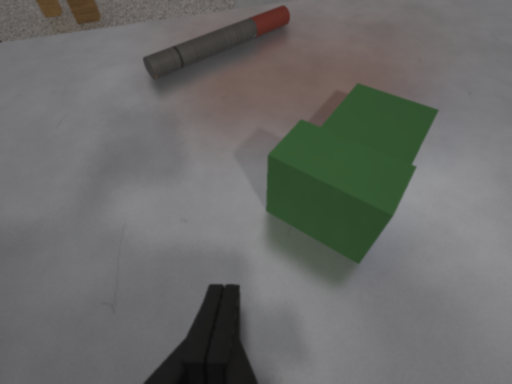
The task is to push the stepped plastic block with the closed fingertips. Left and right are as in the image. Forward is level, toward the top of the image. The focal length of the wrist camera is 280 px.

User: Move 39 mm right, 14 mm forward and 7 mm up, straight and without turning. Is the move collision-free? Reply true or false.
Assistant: true
